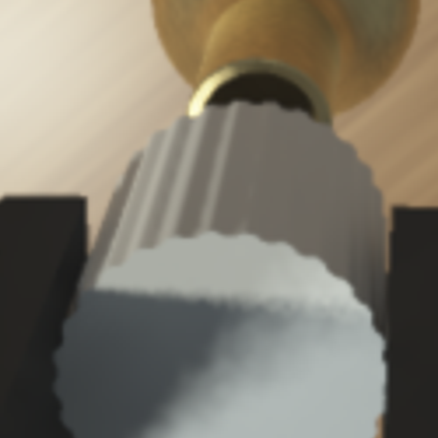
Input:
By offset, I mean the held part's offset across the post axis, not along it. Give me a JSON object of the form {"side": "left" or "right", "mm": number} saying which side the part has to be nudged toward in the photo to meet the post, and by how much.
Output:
{"side": "left", "mm": 0.7}
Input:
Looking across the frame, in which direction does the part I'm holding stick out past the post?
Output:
To the right.
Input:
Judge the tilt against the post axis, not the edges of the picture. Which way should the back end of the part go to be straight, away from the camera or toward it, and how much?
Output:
Away from the camera, 1.9 degrees.
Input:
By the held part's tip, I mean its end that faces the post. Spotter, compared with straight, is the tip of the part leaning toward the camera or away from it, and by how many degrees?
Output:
Away from the camera, 1.9°
